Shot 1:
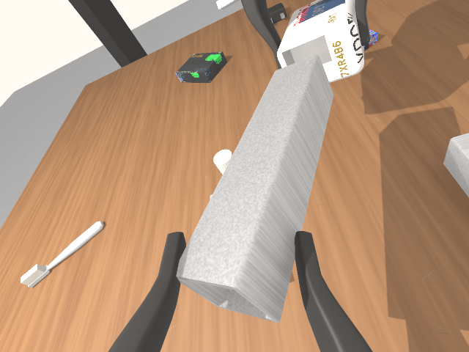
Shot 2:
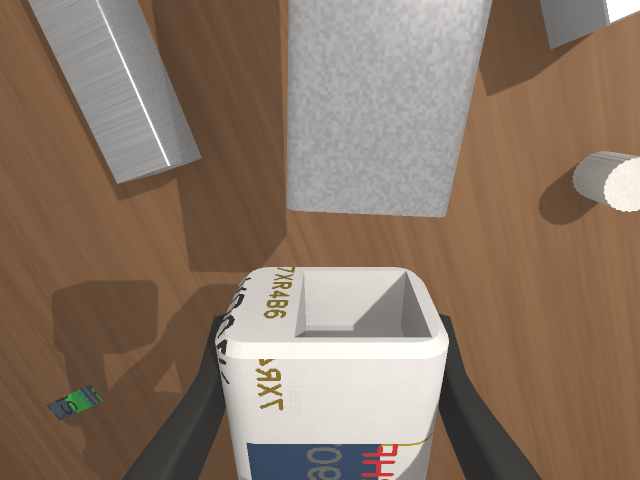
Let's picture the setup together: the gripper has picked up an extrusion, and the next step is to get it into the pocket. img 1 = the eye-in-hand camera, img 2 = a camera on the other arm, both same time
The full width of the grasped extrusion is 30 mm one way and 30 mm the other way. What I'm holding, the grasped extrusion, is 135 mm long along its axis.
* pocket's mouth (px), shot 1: (309, 64)
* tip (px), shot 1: (303, 84)
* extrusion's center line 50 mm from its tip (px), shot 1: (284, 135)
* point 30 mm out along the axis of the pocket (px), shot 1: (303, 87)
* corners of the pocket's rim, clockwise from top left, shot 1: (281, 52), (324, 34), (336, 76), (296, 89)
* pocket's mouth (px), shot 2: (358, 299)
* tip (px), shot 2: (359, 189)
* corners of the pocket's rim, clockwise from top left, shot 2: (304, 270), (406, 270), (432, 337), (294, 337)
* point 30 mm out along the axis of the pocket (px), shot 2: (362, 186)
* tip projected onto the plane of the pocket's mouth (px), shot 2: (355, 304)
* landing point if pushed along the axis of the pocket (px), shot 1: (309, 61)
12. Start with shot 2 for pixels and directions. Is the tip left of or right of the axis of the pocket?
left
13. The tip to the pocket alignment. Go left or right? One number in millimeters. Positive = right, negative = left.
+0.7
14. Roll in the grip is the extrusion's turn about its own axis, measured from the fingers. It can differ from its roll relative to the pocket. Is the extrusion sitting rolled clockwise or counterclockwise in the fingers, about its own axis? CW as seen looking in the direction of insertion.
counterclockwise
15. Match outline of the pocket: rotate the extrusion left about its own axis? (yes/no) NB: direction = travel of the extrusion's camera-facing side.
yes
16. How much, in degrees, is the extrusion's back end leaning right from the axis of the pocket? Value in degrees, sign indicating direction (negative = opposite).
+4
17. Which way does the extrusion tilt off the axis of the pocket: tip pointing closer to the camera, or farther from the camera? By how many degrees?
farther, 1°
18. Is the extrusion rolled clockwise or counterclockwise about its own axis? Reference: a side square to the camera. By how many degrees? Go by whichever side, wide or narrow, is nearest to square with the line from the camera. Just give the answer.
counterclockwise, 8°
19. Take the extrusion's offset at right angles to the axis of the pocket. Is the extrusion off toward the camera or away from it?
toward
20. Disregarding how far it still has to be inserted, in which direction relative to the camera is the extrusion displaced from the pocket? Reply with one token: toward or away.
toward
